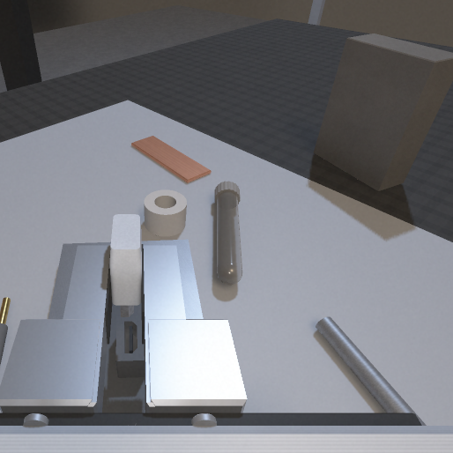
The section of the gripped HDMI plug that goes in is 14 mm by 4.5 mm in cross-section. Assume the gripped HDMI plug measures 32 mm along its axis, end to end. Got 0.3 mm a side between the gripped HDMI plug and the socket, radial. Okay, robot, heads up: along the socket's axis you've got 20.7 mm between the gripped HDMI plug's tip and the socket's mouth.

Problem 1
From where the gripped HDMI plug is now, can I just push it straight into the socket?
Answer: No. Swing the gripped HDMI plug's top 3° to the near side, pivoting on its tip. Then push it straight in.

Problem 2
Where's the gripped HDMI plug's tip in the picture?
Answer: (127, 302)

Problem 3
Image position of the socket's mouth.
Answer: (130, 336)

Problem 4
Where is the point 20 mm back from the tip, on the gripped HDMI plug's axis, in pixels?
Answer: (126, 260)

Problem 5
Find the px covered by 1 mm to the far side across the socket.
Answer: 2.2

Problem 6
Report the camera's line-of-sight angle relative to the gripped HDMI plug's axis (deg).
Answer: 42

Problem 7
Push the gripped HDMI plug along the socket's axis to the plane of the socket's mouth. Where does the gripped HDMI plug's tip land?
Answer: (130, 336)

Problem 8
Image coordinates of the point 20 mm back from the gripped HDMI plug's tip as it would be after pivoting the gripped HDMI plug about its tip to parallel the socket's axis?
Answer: (124, 262)

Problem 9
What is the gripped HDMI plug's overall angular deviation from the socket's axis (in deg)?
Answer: 3
